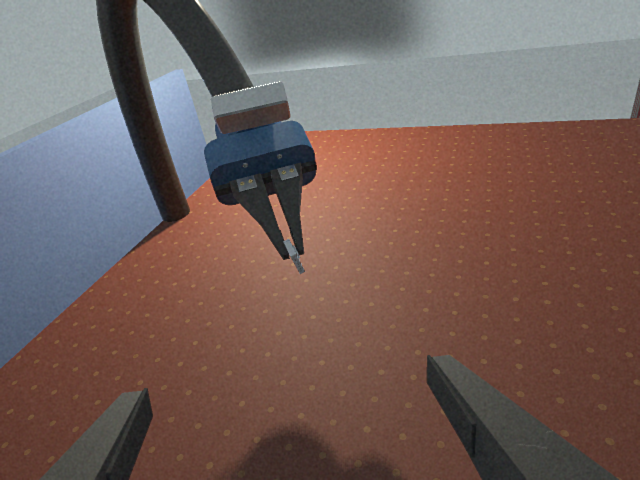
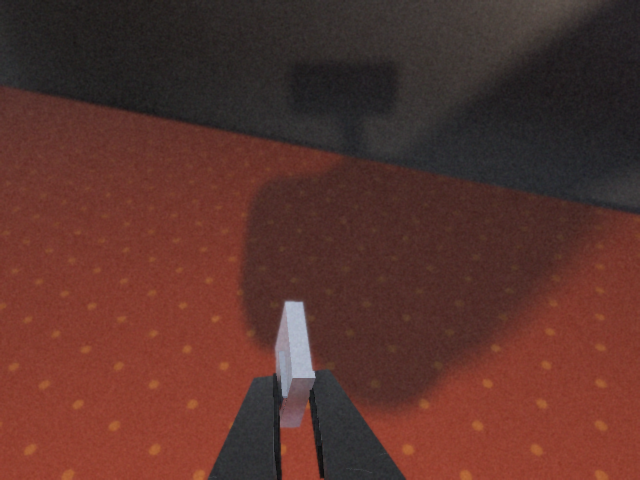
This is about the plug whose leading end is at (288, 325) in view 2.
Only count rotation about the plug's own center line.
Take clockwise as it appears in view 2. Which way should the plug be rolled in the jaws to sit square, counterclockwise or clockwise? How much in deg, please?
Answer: counterclockwise, 12.2°
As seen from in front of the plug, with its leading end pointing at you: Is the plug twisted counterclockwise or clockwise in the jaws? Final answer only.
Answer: counterclockwise
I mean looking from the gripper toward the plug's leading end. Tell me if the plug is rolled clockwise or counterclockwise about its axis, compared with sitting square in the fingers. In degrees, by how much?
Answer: clockwise, 12.2°
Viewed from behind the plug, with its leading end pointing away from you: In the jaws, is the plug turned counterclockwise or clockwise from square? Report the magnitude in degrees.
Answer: clockwise, 12.2°
